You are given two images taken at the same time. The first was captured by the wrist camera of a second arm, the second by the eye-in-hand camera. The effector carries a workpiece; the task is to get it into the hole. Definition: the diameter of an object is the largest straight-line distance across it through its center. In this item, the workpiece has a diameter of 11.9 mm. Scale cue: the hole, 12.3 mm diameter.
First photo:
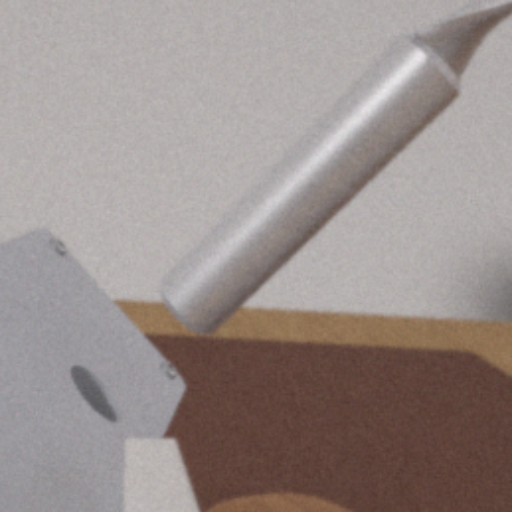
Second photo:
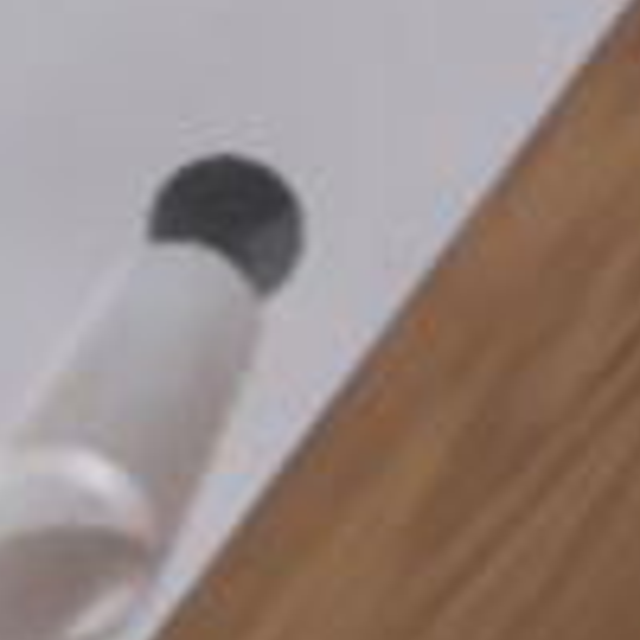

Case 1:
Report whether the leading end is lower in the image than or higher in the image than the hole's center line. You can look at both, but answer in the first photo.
higher

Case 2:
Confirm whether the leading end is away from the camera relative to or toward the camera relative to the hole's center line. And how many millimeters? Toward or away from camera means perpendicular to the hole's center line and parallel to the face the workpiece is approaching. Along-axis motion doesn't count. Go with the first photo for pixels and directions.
toward, 3 mm

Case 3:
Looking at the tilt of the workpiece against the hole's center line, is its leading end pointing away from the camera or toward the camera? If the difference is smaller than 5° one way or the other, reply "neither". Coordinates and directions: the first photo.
neither
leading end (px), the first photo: (182, 311)
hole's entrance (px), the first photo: (96, 393)
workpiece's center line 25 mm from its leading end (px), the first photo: (298, 196)
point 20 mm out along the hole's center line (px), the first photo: (185, 317)
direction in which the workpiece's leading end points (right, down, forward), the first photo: [-0.67, 0.65, 0.36]
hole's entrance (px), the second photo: (225, 233)
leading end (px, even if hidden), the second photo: (179, 320)
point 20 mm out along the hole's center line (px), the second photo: (215, 297)
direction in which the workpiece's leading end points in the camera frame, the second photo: [0.14, -0.35, 0.92]
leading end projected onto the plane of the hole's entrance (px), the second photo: (193, 252)
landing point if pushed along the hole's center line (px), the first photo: (88, 393)
